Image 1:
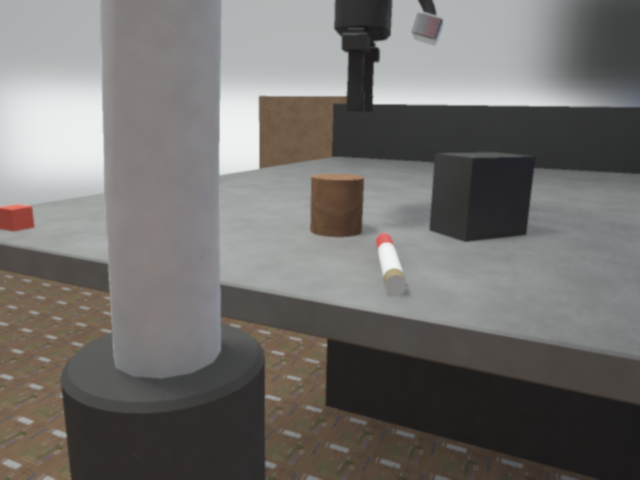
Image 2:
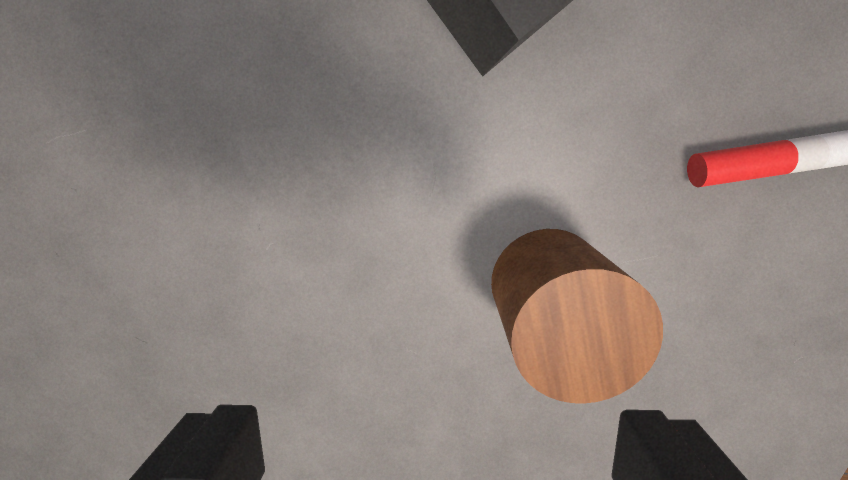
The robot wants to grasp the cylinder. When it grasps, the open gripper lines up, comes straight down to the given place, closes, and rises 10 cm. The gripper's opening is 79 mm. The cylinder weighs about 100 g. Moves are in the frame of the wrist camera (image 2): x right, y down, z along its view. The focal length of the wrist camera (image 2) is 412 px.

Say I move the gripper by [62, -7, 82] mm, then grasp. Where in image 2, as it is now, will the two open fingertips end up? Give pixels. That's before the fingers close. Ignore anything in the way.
[482, 328] and [671, 329]

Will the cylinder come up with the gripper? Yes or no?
Yes

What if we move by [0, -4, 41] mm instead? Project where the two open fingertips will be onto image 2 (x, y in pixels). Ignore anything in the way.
[312, 365] and [556, 368]

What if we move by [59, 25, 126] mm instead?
[466, 372] and [616, 374]

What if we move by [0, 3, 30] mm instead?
[301, 401] and [567, 404]

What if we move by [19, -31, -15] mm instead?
[330, 314] and [752, 317]

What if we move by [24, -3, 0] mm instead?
[369, 427] and [724, 431]

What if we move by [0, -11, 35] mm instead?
[306, 349] and [561, 351]

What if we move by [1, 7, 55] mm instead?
[326, 384] and [546, 386]
